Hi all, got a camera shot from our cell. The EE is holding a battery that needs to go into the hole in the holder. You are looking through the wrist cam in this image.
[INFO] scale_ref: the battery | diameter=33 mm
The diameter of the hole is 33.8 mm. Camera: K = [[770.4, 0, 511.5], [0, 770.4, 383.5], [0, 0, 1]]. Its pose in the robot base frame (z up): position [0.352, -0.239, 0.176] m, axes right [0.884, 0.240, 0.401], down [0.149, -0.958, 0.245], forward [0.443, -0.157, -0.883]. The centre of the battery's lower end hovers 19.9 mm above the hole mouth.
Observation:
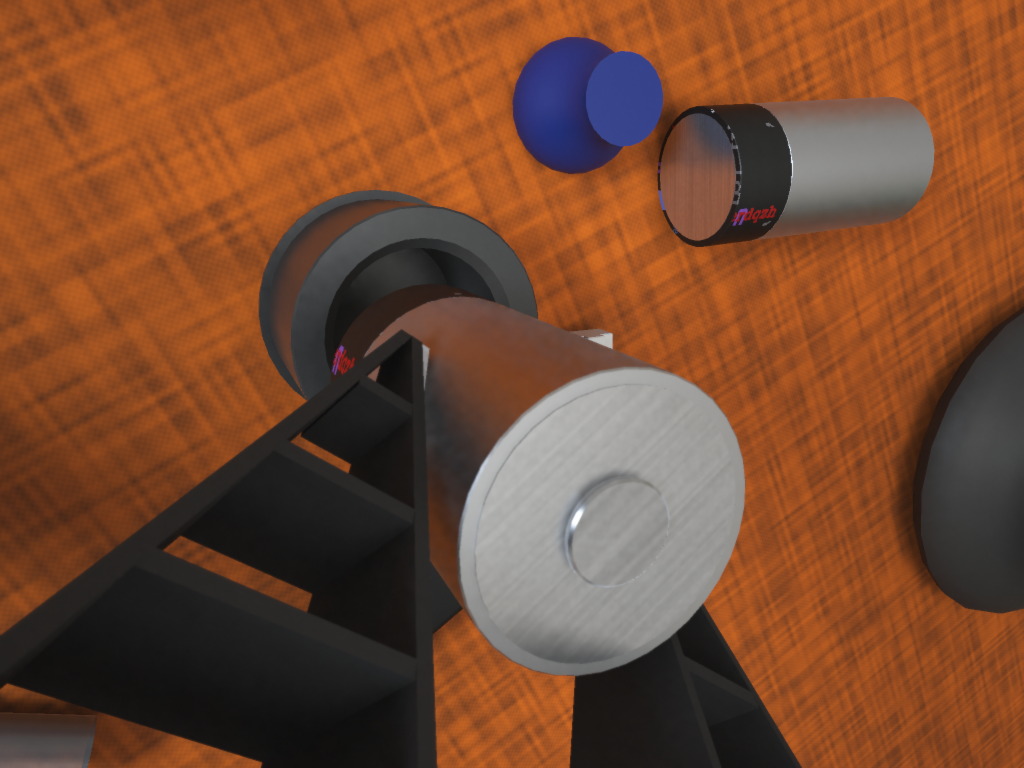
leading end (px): [427, 380]
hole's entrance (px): [423, 337]
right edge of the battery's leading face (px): [516, 371]
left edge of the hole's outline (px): [335, 344]
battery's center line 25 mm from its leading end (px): [482, 423]
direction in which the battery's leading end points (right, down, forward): [-0.40, -0.25, 0.88]
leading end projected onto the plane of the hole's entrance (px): [396, 355]
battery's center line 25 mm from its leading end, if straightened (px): [482, 423]
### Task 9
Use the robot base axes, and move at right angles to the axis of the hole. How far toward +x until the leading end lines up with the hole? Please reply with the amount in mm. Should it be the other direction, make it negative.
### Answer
4.5
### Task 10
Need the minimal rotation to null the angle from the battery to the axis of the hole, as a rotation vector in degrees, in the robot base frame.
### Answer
[0, 0, 0]
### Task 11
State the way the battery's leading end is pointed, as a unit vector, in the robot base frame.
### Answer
[0.00, 0.00, -1.00]
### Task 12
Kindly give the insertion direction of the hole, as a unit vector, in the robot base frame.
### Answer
[0.00, 0.00, -1.00]
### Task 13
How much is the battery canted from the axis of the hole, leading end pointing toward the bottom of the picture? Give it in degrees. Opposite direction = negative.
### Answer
0.0
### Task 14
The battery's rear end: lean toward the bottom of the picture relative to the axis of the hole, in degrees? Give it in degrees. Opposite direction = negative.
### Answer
0.0
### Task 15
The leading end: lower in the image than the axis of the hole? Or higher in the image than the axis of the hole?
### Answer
lower
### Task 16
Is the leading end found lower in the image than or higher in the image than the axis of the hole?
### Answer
lower
